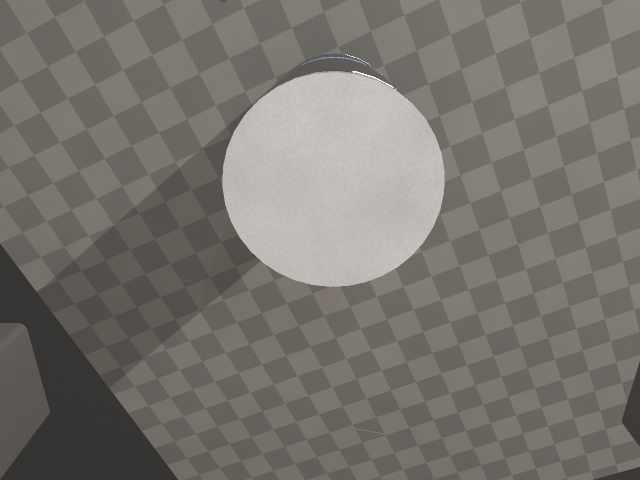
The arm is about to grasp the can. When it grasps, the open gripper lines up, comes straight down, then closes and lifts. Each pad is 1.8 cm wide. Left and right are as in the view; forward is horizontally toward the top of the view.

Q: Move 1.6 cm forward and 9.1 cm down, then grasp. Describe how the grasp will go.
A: It's held firmly, and lifts cleanly.
